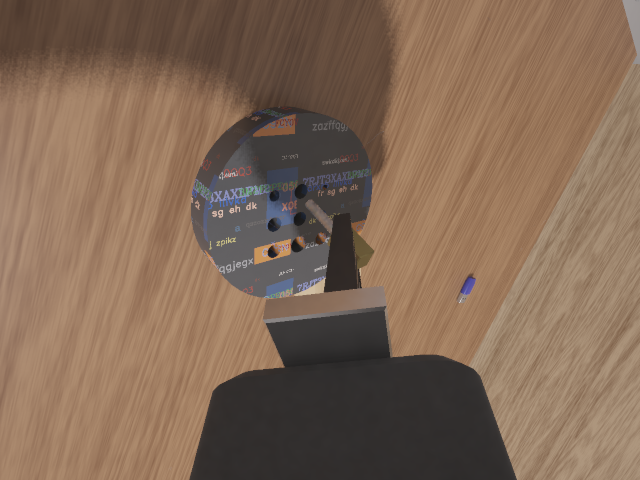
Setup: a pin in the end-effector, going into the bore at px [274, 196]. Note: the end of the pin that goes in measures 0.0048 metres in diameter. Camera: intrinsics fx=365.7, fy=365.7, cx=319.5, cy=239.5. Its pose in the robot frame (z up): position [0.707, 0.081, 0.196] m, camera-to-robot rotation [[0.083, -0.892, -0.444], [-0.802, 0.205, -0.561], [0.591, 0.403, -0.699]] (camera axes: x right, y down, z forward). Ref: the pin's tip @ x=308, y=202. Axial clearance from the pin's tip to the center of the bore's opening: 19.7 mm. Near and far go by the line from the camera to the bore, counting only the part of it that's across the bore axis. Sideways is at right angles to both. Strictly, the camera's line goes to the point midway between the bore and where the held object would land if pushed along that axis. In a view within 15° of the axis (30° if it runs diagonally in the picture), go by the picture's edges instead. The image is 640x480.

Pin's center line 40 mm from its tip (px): x=361, y=259
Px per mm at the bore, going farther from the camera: 1.6
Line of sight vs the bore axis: 36°
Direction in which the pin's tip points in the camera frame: [-0.59, -0.67, 0.45]
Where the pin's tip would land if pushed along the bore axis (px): x=287, y=190
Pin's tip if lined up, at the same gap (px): x=295, y=209

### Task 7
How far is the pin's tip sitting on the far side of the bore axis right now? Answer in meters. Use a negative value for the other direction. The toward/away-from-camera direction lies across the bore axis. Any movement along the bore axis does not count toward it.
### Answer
0.005

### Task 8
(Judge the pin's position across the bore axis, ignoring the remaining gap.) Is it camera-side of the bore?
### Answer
No.

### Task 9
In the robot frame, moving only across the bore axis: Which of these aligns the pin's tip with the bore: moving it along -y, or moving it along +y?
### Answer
+y

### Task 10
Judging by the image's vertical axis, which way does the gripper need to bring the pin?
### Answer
Down

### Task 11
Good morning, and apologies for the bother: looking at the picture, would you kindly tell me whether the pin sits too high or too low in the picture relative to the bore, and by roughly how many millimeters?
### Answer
Too high, by 6 mm

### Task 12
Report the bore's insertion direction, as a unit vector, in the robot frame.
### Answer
[0.00, 0.00, -1.00]

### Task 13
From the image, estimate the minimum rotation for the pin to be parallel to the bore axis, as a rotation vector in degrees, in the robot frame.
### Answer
[-5, 20, 0]

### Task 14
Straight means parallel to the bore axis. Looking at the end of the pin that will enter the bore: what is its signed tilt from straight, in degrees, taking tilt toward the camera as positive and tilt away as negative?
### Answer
16°

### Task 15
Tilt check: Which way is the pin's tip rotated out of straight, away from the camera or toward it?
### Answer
The tip is rotated 16° toward the camera.

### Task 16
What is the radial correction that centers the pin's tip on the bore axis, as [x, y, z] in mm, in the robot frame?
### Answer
[-2.1, 7.4, 0.0]
